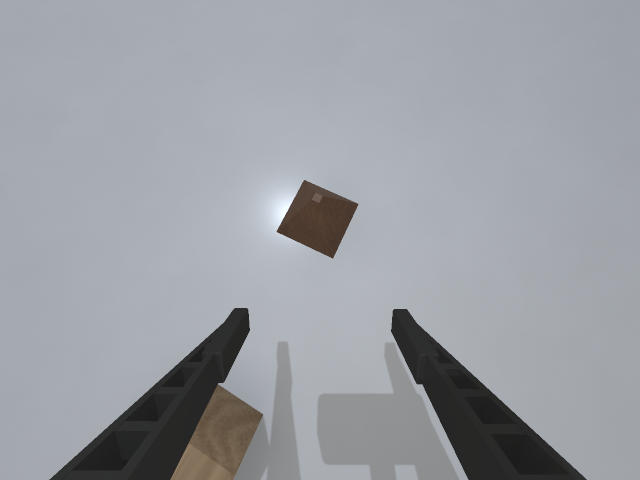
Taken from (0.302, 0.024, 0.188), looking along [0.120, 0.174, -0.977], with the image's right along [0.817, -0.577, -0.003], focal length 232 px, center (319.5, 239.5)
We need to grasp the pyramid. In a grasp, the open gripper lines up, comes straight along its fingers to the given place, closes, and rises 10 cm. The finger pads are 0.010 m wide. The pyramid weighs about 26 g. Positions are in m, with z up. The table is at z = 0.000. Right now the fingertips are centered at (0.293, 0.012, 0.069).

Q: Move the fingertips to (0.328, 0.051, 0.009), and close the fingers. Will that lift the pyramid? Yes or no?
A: No
